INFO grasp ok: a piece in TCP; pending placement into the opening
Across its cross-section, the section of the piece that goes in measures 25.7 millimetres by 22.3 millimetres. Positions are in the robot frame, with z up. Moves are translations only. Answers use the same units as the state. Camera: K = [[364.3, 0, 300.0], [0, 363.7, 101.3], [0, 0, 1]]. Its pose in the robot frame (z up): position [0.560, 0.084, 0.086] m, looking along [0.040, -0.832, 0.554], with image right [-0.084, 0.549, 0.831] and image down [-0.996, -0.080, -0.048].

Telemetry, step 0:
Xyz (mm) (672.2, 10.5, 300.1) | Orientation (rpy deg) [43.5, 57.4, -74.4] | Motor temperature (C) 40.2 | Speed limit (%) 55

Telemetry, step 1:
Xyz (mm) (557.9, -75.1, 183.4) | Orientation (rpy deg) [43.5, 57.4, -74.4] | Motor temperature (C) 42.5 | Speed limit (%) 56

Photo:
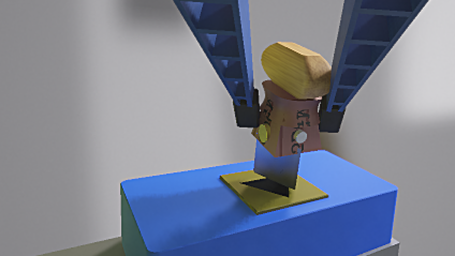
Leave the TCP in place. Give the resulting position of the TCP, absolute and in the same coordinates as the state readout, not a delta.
(557.9, -75.1, 183.4)
